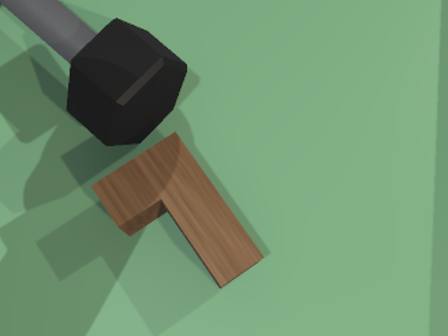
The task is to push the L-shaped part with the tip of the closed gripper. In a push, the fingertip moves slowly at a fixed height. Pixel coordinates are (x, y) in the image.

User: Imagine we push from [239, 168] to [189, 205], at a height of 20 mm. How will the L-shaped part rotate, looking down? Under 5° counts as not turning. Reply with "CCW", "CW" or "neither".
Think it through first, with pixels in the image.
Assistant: In the image, it goes mostly left.
The center of mass is at [182, 209].
The push's line passes through the center of mass.
Pushing left, through the center of mass, slides it with almost no turn.
Answer: neither
